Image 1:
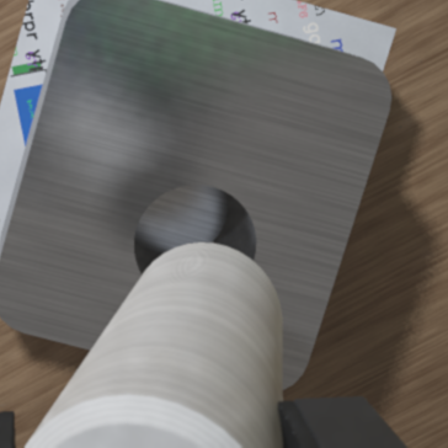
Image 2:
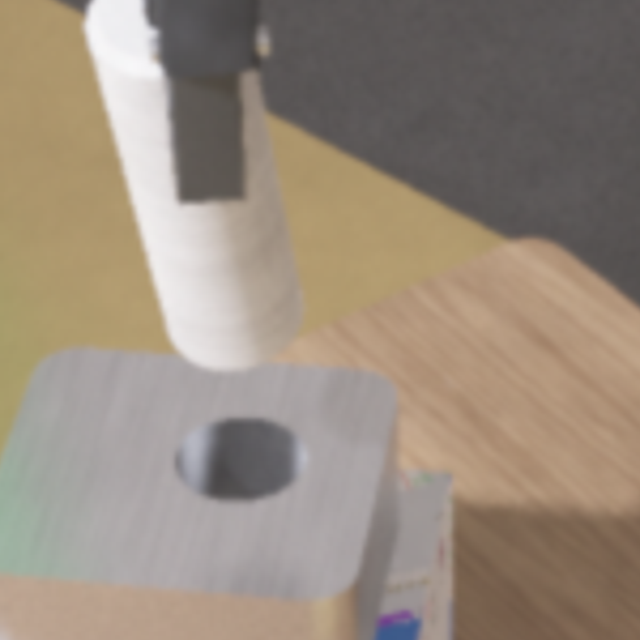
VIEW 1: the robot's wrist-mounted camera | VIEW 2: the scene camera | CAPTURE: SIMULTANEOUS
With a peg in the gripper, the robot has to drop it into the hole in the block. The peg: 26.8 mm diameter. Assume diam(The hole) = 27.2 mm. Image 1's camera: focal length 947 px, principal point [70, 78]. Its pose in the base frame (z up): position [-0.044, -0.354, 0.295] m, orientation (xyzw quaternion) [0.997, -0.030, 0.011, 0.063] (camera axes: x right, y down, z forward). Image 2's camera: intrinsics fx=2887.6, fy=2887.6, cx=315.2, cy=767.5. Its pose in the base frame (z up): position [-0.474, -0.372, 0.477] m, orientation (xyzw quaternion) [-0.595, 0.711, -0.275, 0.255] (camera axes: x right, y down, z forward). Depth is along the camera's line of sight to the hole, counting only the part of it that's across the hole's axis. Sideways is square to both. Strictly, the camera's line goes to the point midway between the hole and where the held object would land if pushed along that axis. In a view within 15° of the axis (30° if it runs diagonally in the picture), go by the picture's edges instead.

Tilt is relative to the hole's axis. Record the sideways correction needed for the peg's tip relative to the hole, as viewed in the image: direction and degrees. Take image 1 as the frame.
Left, 9.6°
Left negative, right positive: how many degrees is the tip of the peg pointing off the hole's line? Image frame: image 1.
9.6°
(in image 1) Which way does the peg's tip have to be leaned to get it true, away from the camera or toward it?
Toward
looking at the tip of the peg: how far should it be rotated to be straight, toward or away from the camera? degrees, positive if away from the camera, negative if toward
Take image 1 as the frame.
-12.4°
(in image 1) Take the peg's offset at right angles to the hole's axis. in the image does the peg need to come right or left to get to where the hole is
right
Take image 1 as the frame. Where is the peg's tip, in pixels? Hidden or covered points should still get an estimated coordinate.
[206, 314]
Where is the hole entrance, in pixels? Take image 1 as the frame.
[195, 244]
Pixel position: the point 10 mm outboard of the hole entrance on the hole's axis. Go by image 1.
[202, 259]
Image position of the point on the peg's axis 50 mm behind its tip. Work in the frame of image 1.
[176, 410]
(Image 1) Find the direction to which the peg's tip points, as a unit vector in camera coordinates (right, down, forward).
[0.22, -0.01, 0.98]
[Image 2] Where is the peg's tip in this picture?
[237, 321]
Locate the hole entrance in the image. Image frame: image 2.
[240, 459]
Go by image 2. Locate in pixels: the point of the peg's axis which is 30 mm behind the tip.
[214, 222]
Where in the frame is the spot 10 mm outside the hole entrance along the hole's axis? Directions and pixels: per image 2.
[238, 421]
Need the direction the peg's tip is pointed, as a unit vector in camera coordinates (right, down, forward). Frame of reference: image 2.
[0.12, 0.48, 0.87]
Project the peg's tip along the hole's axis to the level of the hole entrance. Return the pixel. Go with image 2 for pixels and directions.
[248, 470]
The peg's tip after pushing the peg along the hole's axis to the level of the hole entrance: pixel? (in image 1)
[177, 250]
